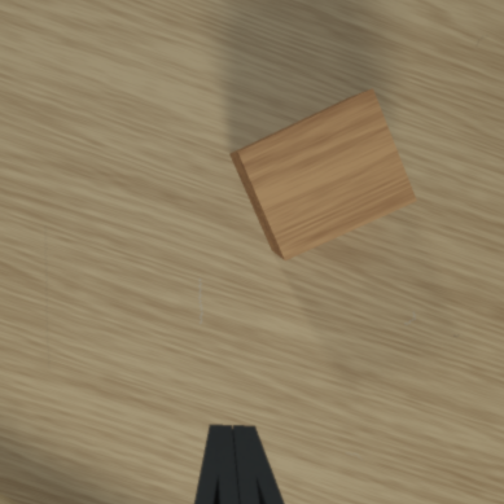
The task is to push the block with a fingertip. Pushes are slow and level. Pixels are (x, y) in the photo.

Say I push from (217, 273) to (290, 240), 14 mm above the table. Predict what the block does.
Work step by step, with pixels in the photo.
In the photo, it goes mostly right.
The center of mass is at (318, 176).
The push's line passes below the center of mass.
Pushing right, below the center of mass, turns it counterclockwise.
Answer: It slides, and turns counterclockwise by about 10° (seen from above).
